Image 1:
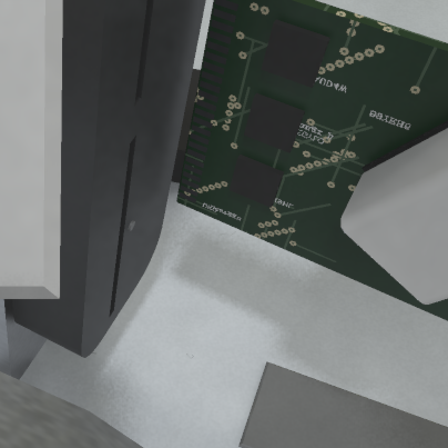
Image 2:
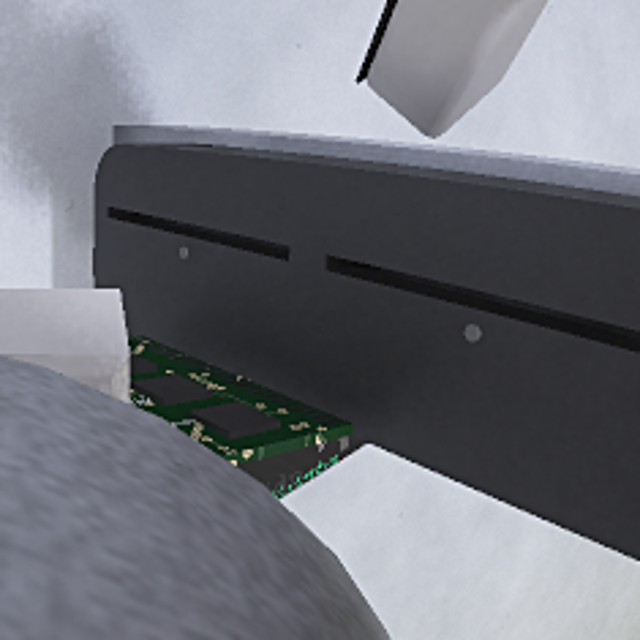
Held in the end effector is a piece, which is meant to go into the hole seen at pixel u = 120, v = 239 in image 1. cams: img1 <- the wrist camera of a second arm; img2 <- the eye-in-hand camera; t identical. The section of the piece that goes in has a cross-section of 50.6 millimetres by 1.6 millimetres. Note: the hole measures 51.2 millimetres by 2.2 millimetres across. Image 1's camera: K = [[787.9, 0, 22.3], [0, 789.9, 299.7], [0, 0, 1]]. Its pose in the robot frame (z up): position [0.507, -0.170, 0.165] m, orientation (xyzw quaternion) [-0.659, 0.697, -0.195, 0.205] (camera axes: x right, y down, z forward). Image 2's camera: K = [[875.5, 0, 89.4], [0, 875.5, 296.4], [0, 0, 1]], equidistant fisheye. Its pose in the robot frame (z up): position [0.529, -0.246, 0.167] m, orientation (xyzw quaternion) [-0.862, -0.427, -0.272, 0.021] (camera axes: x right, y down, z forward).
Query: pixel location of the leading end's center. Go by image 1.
(195,103)

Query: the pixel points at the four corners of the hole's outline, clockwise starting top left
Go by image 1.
(136,134), (114,310), (109,318), (130,143)

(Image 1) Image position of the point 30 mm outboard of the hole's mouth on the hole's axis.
(277,311)

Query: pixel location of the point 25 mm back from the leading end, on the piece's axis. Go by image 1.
(334,157)

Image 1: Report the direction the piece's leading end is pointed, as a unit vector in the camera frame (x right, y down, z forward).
[-0.84, -0.44, 0.33]

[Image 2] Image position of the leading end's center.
(234,378)

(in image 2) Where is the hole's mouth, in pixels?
(185,229)

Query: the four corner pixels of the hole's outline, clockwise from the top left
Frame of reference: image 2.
(107,206), (289,246), (288,261), (107,217)

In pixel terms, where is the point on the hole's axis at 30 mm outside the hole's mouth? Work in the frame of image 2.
(19,242)

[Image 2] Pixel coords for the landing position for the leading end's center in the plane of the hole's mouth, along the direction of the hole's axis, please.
(245,376)

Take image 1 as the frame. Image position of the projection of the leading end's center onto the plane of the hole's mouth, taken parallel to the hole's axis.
(183,98)

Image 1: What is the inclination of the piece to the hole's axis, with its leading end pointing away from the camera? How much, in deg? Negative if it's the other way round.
1

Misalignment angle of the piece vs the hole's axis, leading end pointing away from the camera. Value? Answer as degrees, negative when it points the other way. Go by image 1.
1

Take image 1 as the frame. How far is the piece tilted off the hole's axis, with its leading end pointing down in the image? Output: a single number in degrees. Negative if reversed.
0

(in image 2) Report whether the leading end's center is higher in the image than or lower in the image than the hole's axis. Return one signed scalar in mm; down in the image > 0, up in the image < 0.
24.4
